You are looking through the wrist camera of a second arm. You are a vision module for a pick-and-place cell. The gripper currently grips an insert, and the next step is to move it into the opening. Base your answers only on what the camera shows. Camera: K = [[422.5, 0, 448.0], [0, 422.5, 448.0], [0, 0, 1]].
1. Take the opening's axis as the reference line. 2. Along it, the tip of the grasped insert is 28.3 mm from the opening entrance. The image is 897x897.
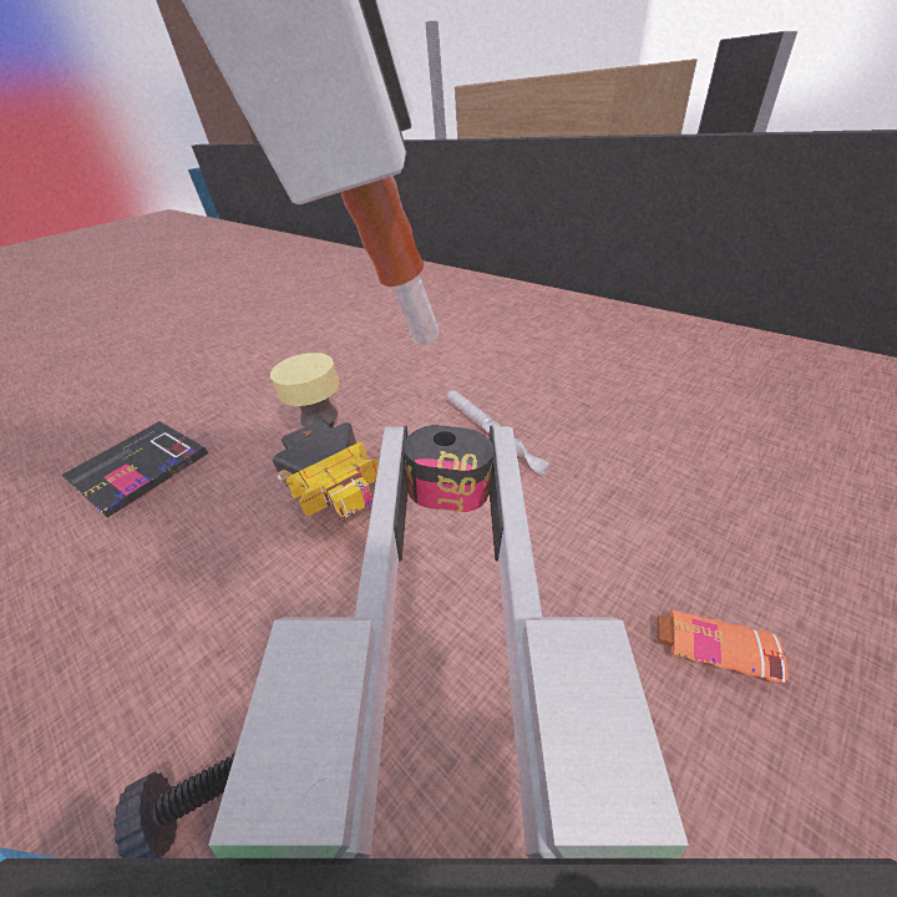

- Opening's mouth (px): [444, 438]
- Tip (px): [426, 335]
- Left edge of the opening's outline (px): [433, 438]
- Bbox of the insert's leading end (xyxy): [413, 326, 439, 345]
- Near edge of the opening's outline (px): [444, 446]
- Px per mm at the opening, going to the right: 4.4
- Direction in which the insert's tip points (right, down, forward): [0.27, 0.56, 0.78]
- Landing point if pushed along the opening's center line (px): [430, 454]
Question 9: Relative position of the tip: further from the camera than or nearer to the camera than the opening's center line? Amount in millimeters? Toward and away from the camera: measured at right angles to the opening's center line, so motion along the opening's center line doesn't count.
5.2 mm nearer
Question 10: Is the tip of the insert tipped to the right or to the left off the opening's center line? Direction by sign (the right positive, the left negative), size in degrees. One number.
16
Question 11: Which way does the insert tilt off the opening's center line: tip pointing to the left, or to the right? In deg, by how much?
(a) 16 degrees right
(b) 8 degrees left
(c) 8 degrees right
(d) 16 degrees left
a
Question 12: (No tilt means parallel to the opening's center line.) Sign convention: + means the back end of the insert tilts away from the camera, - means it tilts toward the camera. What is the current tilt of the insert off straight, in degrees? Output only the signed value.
-12
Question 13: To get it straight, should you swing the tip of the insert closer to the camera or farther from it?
closer
